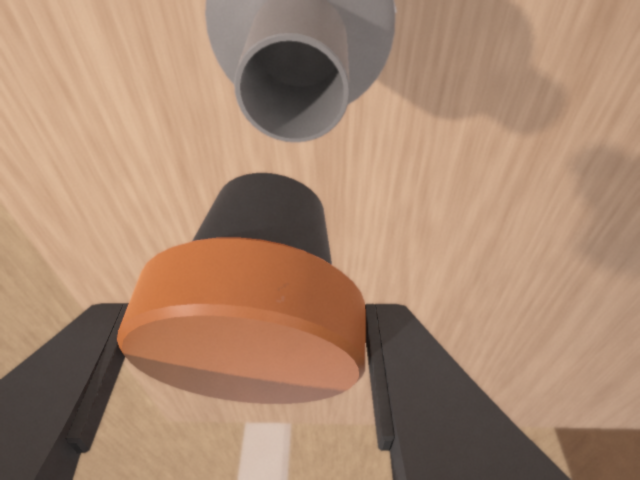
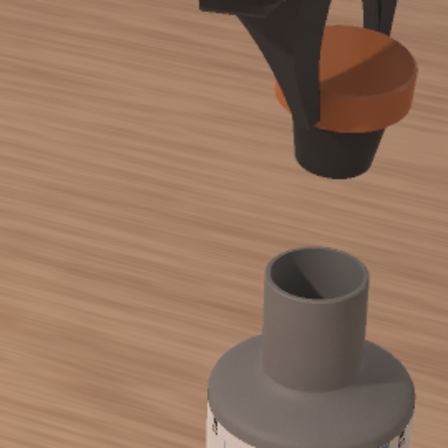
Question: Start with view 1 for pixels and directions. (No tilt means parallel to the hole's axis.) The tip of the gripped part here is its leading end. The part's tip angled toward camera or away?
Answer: toward
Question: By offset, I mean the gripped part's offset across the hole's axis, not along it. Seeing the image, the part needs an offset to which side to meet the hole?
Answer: The right
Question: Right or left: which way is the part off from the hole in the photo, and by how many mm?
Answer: Left, 1.0 mm
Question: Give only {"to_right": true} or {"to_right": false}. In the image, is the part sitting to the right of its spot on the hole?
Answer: {"to_right": false}
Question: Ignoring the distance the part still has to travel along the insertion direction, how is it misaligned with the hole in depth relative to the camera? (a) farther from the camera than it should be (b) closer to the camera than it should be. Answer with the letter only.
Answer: a
